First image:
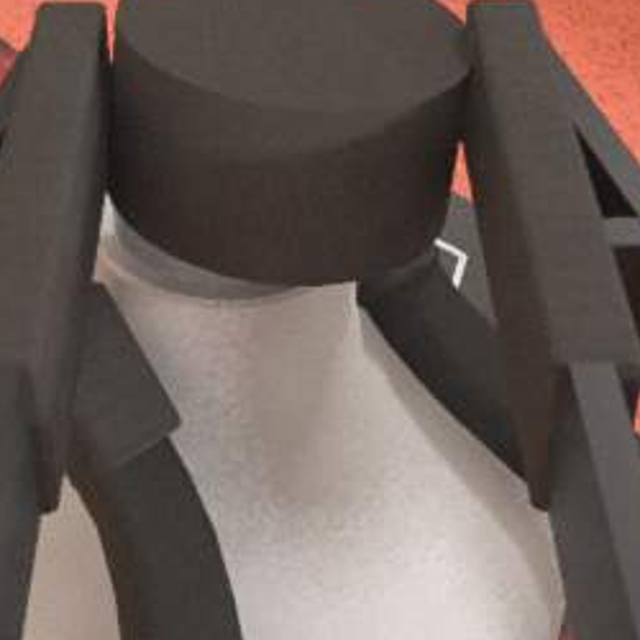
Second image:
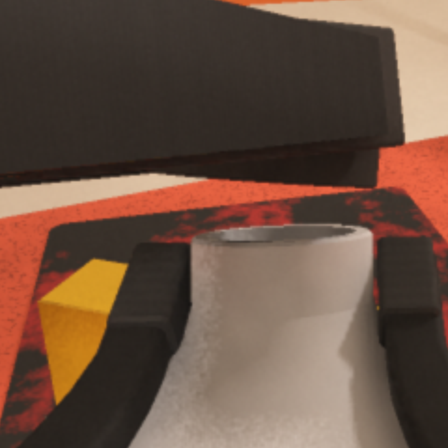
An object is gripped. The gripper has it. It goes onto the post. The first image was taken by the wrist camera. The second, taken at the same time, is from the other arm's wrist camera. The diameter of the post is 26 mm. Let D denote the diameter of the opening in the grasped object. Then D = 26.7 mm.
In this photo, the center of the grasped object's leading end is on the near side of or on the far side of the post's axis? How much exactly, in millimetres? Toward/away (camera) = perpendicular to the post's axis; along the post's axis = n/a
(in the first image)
6.3 mm to the near side

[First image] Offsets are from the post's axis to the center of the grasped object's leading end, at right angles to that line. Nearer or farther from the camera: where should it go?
farther

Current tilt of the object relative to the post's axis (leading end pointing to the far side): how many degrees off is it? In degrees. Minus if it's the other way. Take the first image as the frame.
-4

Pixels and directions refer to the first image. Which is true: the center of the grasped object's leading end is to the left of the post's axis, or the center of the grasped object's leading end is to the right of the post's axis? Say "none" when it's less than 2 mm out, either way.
Right

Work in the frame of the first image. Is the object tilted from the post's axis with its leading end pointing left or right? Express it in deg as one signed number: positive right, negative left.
-3
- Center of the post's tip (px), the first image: (224, 213)
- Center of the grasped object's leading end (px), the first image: (276, 186)
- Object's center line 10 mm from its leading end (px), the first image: (288, 85)
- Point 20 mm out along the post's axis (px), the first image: (231, 29)
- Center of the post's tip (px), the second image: (283, 232)
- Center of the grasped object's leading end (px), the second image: (265, 179)
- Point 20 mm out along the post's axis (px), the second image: (281, 96)
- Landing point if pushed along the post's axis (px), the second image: (266, 238)
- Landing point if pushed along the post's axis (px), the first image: (272, 257)
